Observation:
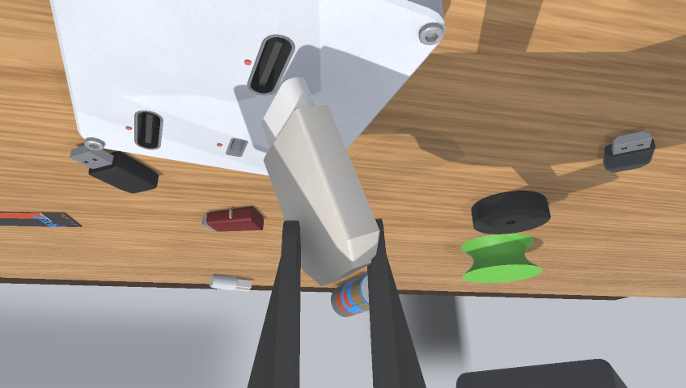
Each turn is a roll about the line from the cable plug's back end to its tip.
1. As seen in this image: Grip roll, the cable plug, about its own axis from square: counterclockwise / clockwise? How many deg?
27 deg clockwise

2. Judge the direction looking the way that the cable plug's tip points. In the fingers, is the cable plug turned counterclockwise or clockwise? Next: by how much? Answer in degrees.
27 deg clockwise

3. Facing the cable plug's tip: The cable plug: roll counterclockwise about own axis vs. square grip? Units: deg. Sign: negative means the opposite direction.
+27
